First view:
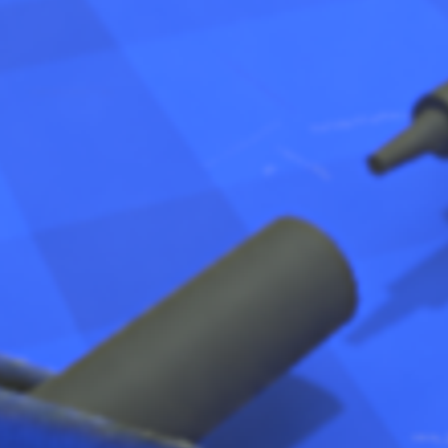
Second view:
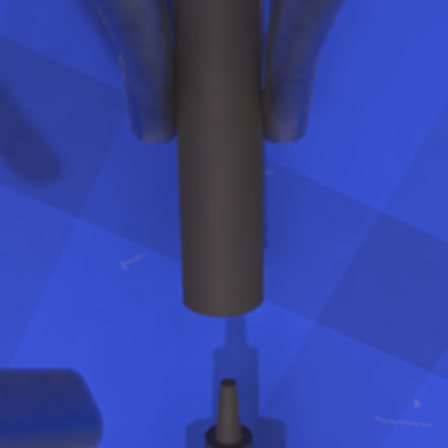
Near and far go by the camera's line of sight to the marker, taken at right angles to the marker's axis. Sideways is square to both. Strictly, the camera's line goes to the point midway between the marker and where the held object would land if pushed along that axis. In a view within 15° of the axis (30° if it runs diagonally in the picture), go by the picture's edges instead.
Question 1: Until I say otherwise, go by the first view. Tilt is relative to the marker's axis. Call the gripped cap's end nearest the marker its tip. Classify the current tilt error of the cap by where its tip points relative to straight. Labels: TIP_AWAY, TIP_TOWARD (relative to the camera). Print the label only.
TIP_TOWARD

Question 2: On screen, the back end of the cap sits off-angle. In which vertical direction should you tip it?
Up

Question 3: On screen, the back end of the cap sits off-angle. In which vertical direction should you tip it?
Up

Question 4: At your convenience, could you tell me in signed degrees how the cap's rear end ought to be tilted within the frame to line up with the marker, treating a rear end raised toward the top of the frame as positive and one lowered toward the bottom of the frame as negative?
+4°

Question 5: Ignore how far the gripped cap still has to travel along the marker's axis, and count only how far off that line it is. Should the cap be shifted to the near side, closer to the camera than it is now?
Yes

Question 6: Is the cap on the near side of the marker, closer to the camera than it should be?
No

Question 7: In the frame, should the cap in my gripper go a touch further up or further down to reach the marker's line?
up

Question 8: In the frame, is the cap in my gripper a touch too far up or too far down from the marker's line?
down
